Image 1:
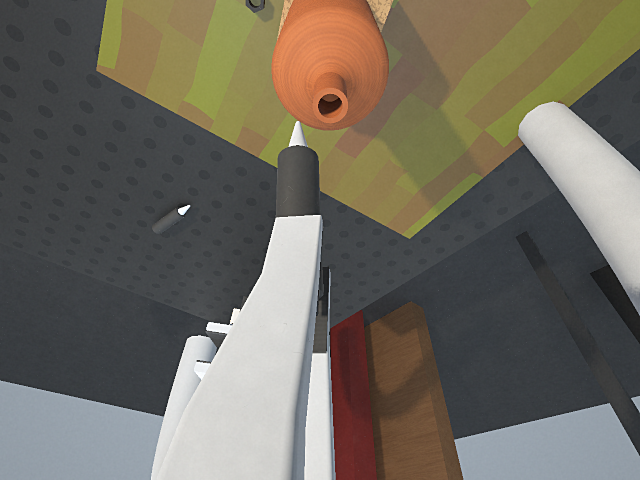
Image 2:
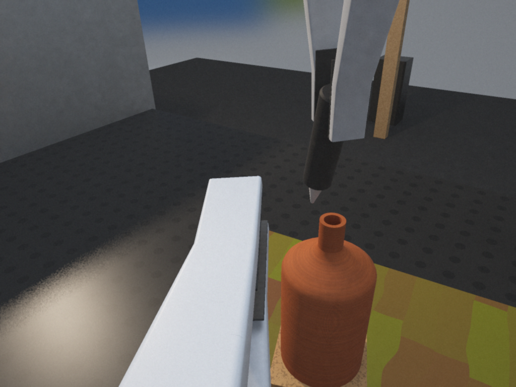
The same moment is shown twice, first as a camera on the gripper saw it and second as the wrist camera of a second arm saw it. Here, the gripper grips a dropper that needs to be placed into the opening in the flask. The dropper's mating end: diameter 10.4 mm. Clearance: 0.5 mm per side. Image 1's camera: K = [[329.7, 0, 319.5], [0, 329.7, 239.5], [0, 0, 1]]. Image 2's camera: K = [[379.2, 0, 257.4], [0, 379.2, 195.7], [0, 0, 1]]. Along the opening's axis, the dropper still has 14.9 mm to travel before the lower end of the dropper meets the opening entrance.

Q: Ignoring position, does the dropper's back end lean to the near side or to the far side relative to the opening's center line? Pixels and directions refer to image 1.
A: Far side
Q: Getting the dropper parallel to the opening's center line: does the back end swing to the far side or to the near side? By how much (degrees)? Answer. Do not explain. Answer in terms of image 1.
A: 19 degrees to the near side
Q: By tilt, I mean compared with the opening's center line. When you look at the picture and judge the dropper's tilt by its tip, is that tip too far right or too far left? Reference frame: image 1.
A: The tip is too far left.
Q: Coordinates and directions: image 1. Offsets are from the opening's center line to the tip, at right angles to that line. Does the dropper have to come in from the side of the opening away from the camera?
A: Yes
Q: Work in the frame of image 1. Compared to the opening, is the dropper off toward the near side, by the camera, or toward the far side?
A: Toward the far side, 2.1 mm.
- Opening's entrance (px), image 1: [330, 106]
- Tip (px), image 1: [298, 122]
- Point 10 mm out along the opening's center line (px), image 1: [330, 115]
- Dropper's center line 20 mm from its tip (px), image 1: [298, 159]
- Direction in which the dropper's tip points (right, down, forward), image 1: [-0.03, -0.90, 0.44]
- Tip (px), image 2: [312, 201]
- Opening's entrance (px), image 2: [332, 219]
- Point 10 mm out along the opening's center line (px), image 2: [334, 206]
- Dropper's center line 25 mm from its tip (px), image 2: [319, 173]
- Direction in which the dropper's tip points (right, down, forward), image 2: [-0.04, 0.65, 0.76]
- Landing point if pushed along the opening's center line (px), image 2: [311, 222]
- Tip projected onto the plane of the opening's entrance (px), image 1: [300, 108]
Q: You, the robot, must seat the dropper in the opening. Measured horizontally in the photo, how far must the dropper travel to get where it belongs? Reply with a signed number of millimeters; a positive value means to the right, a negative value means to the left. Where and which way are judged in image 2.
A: +13.4 mm
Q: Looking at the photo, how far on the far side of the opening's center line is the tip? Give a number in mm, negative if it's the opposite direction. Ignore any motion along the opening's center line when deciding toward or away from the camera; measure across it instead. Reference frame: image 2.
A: -4.4
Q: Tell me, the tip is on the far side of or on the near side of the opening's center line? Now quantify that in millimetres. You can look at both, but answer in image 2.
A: 4.4 mm to the near side
